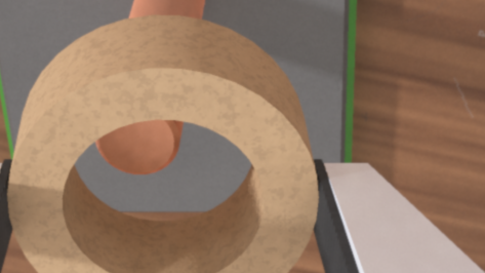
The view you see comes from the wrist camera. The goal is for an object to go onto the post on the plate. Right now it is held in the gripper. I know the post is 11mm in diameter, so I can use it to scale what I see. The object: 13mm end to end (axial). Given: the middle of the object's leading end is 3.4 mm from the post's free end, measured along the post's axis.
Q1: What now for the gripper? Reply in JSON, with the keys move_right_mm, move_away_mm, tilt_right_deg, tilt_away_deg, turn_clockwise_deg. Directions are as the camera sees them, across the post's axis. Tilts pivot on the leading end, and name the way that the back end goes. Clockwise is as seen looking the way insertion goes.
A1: {"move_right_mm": -3.4, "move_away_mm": 2.3, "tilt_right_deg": -6, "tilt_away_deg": 1, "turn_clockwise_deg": 0}
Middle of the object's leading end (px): (163, 145)
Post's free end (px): (136, 141)
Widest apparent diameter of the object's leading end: 285 px
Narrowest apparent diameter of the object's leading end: 243 px
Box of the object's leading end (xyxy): [20, 14, 304, 258]
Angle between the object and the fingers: 9°
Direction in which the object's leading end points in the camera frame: [0.00, -0.58, 0.81]
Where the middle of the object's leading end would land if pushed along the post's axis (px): (165, 131)
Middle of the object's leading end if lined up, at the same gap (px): (133, 155)
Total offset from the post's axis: 4 mm
